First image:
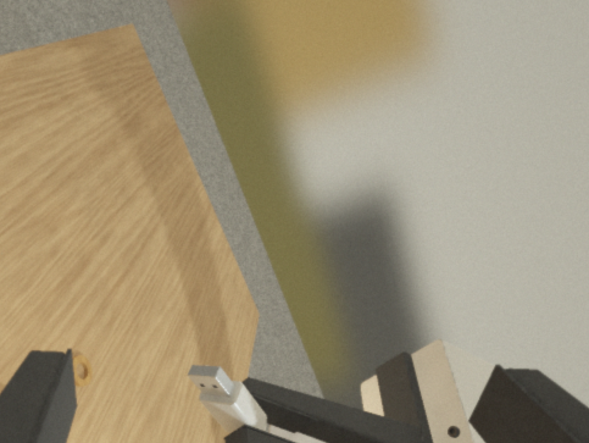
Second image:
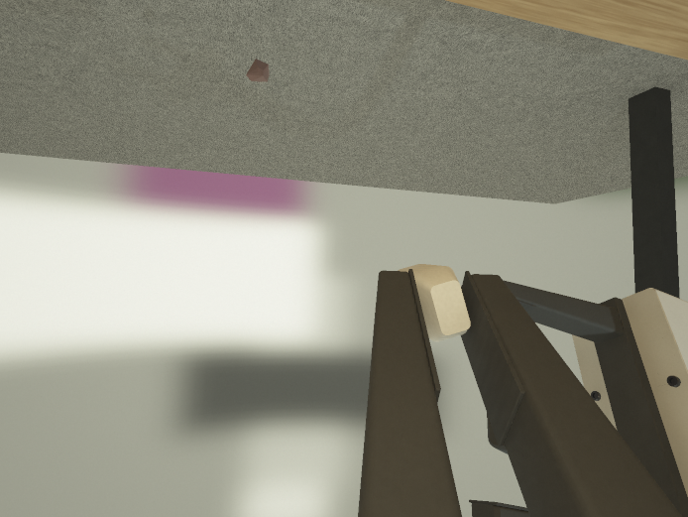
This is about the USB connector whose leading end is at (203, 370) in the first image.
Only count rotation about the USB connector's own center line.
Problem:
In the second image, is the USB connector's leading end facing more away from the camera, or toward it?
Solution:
Away
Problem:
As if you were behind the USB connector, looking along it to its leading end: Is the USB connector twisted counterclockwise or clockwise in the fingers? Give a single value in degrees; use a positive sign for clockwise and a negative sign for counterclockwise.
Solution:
-17.5
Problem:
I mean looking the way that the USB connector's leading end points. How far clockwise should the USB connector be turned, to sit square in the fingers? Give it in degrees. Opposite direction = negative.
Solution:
+17.5
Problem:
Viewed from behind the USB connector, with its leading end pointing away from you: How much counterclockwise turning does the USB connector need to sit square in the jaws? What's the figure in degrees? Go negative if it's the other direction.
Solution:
-17.5
